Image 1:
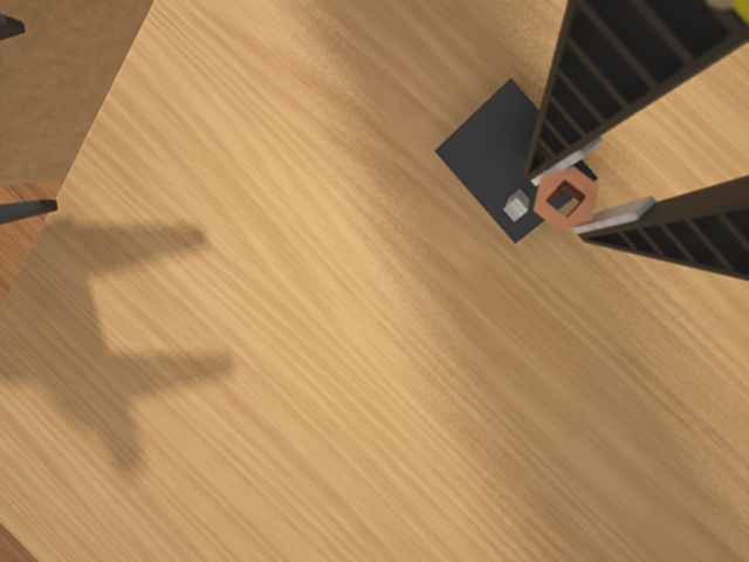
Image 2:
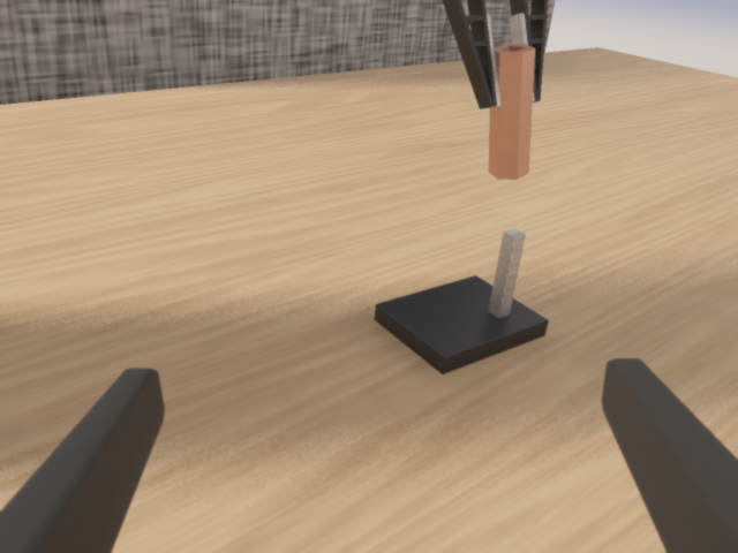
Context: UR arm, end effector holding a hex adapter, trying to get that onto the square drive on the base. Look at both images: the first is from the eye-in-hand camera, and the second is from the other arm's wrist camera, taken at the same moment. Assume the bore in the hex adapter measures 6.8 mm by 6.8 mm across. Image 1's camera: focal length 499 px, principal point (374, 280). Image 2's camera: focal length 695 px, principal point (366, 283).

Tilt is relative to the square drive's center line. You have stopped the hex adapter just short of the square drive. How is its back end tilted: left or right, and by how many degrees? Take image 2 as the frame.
Left, 8°
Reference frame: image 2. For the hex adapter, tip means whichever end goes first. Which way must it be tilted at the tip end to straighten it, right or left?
left
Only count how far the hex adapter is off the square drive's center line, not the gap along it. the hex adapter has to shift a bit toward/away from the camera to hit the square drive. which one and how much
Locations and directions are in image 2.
toward, 15.1 mm
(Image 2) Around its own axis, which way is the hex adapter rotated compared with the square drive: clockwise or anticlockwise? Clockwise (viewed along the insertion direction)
anticlockwise
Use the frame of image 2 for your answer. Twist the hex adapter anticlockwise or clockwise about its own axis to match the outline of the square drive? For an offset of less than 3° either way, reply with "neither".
clockwise
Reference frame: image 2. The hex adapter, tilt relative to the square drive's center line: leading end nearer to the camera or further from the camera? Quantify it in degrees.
4° further
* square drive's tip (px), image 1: (515, 209)
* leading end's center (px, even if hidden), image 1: (563, 203)
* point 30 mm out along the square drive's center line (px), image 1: (511, 222)
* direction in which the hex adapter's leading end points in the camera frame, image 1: [0.34, -0.12, 0.93]
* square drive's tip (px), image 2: (514, 232)
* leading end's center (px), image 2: (508, 173)
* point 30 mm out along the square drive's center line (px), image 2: (529, 157)
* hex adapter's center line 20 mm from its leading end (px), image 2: (510, 123)
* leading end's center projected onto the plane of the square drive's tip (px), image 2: (500, 215)
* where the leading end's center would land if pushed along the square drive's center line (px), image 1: (561, 197)
